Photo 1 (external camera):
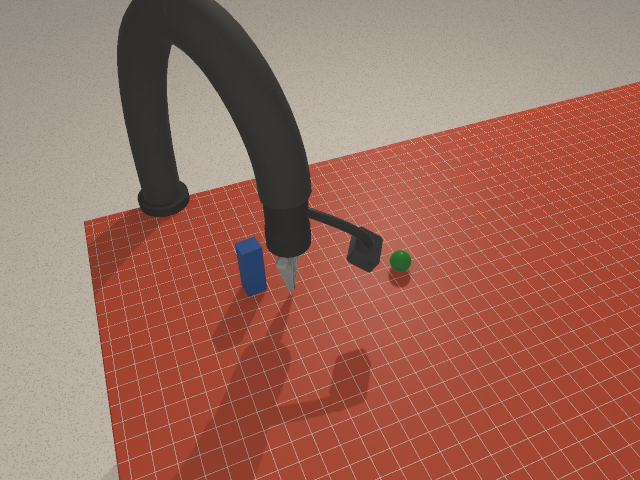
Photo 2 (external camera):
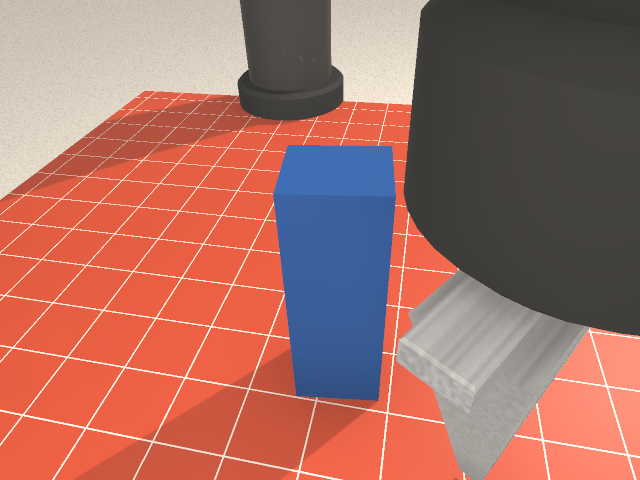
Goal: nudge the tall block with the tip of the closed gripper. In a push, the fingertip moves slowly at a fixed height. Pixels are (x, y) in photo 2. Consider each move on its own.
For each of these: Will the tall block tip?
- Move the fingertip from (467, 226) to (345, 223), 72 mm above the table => Yes.
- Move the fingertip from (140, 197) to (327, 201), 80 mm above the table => Yes.
